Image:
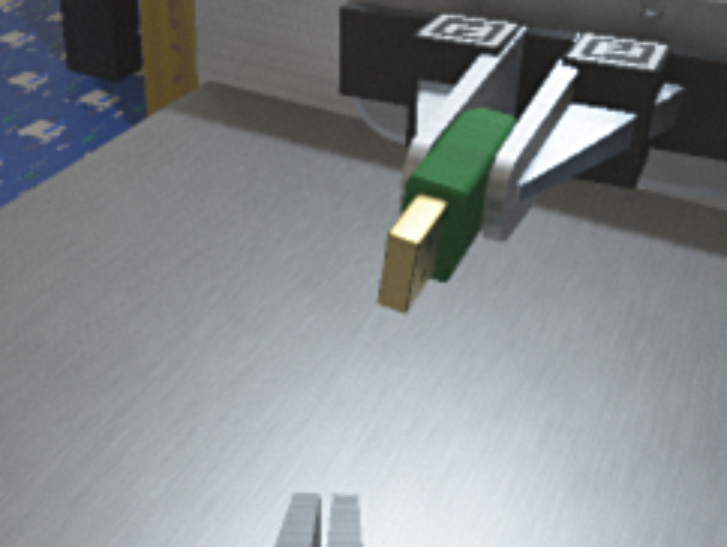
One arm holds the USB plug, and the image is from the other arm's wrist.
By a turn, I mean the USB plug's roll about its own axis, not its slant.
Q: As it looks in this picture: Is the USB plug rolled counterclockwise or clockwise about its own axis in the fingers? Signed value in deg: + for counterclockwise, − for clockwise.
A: -7

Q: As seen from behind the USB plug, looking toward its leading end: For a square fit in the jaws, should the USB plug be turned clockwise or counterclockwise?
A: clockwise

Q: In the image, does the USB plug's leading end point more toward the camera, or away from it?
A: toward

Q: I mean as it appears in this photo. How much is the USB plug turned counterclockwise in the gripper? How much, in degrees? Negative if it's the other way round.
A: -7
